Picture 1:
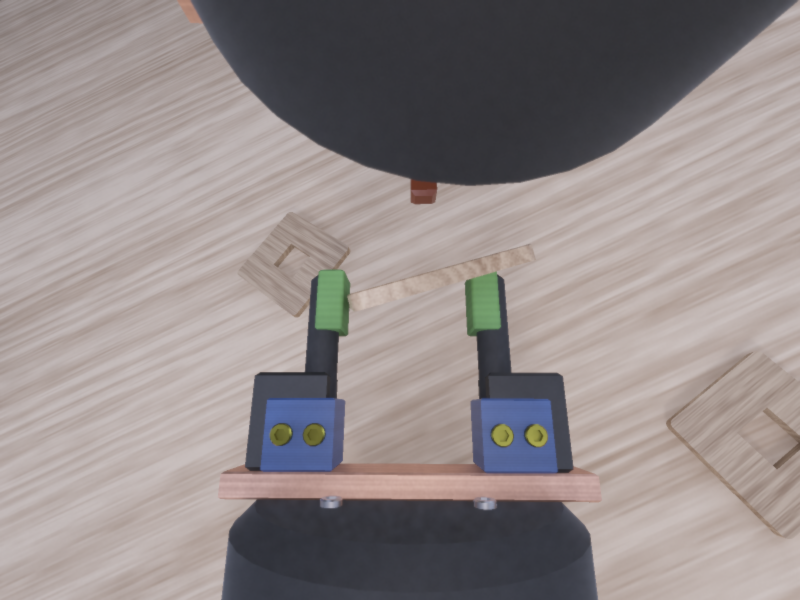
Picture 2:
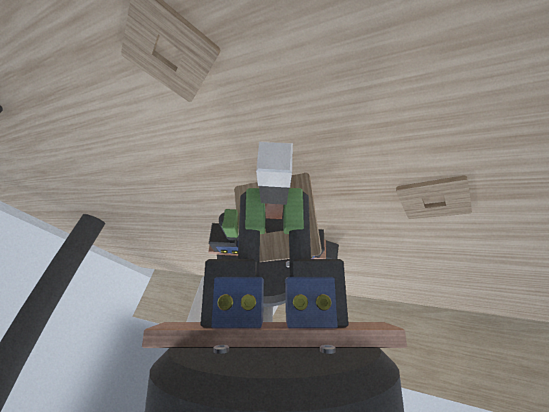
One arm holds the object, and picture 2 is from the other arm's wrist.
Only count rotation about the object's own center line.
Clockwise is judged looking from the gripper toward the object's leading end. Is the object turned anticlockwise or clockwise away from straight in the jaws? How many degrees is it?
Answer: clockwise, 10.8°

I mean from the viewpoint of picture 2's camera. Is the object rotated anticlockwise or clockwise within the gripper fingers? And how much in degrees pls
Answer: anticlockwise, 10.8°

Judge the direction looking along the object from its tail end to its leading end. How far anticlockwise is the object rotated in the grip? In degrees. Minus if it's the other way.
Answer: -10.8
